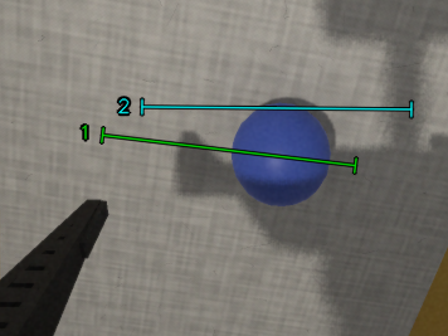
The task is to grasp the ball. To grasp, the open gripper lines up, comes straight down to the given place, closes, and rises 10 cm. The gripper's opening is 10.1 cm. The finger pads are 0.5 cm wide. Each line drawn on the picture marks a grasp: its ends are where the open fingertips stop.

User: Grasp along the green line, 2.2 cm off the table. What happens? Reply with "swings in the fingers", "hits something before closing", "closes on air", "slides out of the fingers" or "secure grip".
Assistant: secure grip
